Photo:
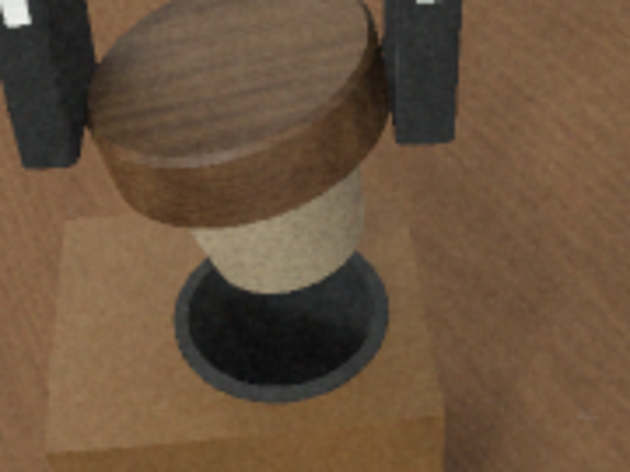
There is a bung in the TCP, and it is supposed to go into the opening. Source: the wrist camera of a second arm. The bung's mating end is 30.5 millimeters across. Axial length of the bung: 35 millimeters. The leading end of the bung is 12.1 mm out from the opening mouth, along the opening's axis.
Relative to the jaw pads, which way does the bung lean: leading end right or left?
right
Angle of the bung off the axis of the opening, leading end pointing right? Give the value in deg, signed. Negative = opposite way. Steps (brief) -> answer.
Leading end at (287, 232)
30 mm back along its center line: (234, 85)
If it were straight, that would be at (273, 83)
The difference has a component of 38.4 px left
At about 7.07 px/mm, that's 38.4 / 7.07 = 5.4 mm
Its rear end leans asin(5.4 / 30) = 10° that way, so its leading end points right
Final answer: 10
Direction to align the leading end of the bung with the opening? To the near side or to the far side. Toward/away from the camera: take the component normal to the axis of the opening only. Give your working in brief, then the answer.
Leading end at (287, 232), opening at (280, 309)
Gap along the axis ≈ 12.1 mm
Pushed straight in, it lands at (293, 282)
Its miss has a component of 25.6 px to the far side
Scale that way ≈ 4.6 px/mm
Offset = 25.6 / 4.6 = 5.6 mm
Final answer: near side
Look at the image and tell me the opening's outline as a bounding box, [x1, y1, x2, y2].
[188, 240, 374, 386]
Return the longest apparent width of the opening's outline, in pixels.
187 px
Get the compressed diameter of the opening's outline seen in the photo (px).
144 px
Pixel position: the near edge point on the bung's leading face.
(294, 290)
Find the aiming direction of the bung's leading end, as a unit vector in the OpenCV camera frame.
[0.07, 0.70, 0.71]
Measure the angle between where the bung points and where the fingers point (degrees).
11°
